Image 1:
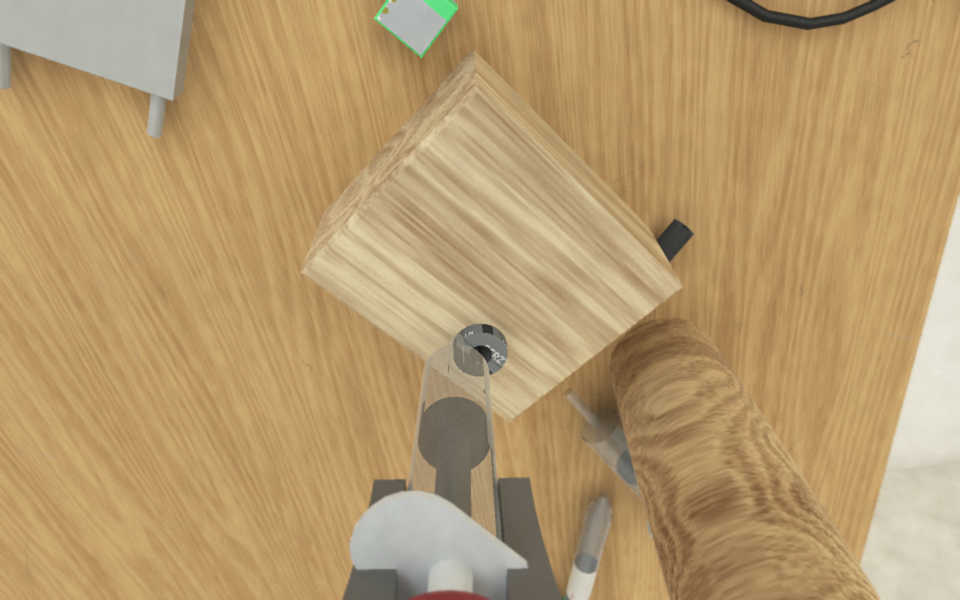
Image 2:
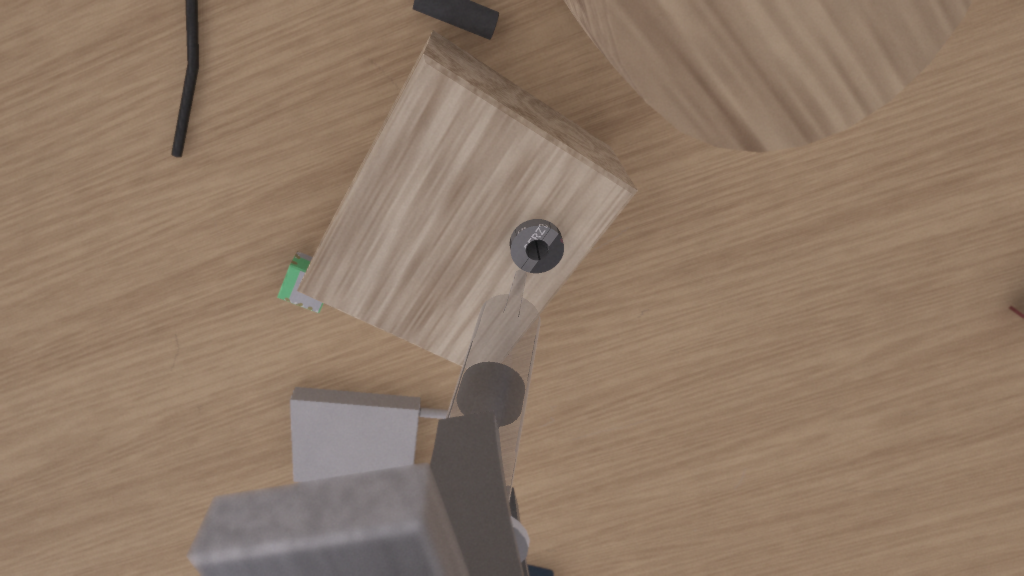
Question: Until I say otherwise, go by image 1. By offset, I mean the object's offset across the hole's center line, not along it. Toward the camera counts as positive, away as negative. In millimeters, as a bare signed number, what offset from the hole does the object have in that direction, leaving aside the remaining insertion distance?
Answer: 6.6
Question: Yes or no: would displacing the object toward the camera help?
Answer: No
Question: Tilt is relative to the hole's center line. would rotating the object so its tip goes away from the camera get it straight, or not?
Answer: no
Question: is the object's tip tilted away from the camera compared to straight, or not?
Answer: yes
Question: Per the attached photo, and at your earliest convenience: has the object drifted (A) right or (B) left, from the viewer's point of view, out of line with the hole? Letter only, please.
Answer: B
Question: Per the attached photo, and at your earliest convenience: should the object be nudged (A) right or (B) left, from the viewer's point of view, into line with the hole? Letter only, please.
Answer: A
